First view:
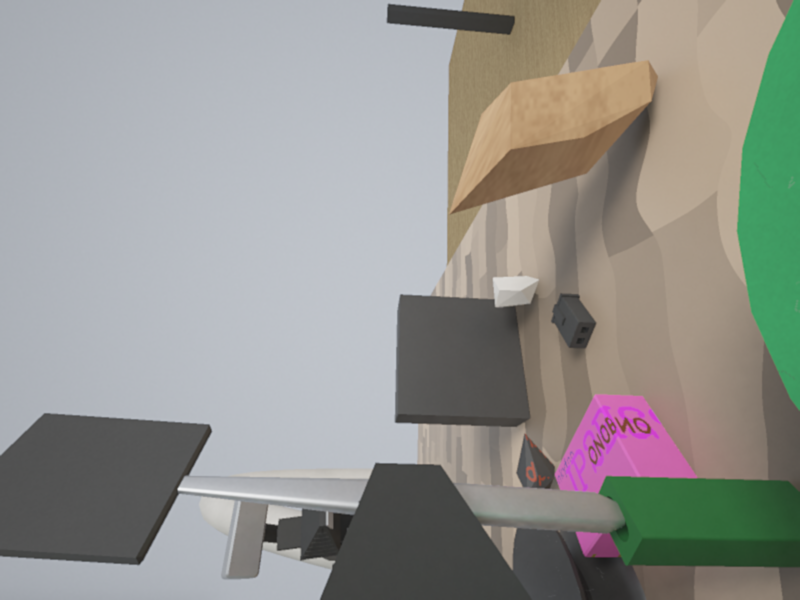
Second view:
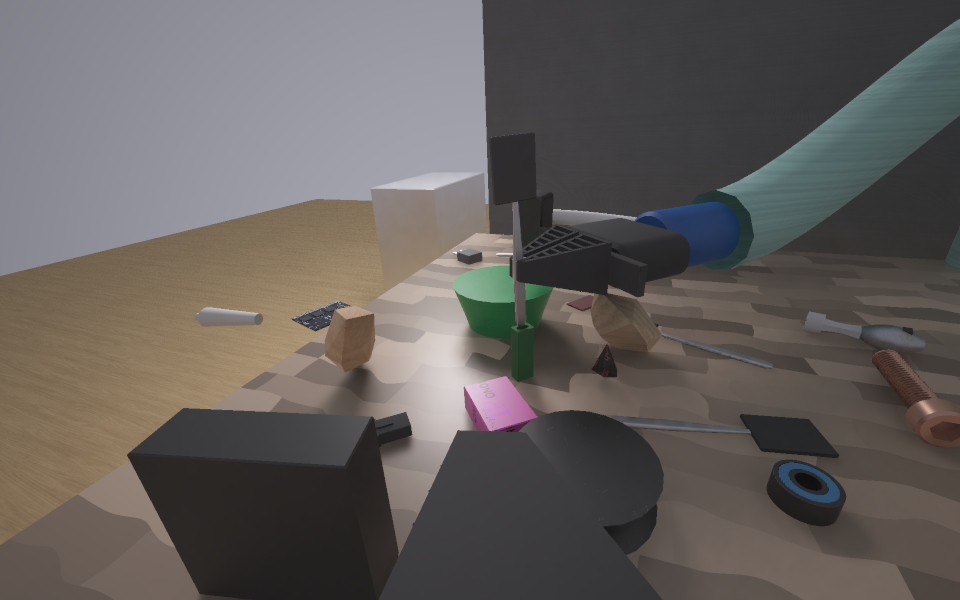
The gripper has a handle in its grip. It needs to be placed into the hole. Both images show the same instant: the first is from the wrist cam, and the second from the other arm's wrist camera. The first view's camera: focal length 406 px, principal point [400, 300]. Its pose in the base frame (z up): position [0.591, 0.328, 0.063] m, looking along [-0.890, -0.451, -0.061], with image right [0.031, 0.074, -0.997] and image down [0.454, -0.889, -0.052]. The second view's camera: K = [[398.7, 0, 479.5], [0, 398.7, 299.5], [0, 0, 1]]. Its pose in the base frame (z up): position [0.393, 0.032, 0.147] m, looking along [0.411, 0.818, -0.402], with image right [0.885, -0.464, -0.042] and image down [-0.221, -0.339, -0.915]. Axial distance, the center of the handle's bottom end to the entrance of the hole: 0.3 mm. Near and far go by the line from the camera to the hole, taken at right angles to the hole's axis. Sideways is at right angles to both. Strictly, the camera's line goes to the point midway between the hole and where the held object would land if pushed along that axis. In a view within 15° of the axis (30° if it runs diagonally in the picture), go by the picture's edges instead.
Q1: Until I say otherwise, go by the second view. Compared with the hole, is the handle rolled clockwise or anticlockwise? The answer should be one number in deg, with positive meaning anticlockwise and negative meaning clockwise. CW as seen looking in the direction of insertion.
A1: -4
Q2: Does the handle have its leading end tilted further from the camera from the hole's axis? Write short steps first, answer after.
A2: If it were straight, the handle would be seen about 62° from end-on
It's seen about 61° from end-on
Its tail end leans 62 - 61 = 1° nearer to the camera, so its leading end points further from the camera
Answer: yes
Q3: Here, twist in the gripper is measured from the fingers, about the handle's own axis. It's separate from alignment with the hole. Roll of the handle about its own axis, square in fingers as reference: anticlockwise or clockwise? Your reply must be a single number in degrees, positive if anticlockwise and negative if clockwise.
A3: 0
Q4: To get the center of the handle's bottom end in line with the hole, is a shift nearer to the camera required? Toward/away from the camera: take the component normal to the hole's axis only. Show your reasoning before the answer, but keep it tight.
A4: The second view: leading end at [521, 325], hole at [522, 327]
The first view: leading end at [618, 513], hole at [615, 518]
Let g be the gap along the axis, d the offset away from the second view's camera, and s the offset to the right in the second view
s ≈ -0.8 mm
In the second view it looks 1.2 mm out along the axis: 0.89 g + 0.47 d = 1.2
In the first view it looks -0.8 mm out along the axis: 0.87 g - 0.49 d - 0.02 s = -0.8
Solving: g = 0.2 mm, d = 2.1 mm
Answer: yes
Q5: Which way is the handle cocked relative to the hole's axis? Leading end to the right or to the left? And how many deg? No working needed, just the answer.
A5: 2° right
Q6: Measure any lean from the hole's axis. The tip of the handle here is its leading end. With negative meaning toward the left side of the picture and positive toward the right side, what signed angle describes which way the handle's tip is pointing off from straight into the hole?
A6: +2°
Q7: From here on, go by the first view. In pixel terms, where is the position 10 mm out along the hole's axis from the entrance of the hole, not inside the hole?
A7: [570, 517]
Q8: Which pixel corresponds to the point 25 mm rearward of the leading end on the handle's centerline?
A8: [500, 505]
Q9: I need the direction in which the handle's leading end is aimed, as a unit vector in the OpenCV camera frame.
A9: [1.00, 0.07, 0.01]
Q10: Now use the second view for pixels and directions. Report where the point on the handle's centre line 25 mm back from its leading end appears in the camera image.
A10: [519, 295]
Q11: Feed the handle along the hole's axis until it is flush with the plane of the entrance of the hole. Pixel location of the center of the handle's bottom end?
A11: [521, 326]
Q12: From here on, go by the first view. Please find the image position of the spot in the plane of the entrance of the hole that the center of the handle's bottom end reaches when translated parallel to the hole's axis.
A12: [620, 513]
